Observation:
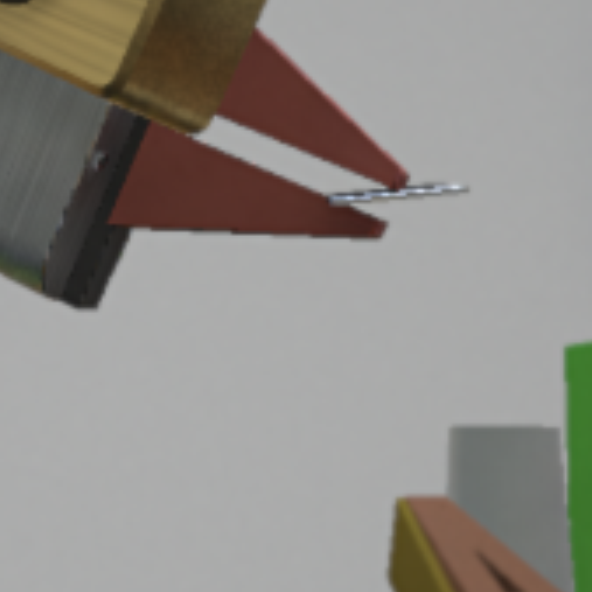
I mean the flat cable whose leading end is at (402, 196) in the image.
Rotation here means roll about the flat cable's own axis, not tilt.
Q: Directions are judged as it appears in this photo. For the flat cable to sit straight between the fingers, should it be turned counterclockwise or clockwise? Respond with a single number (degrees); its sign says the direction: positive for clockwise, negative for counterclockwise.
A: 29
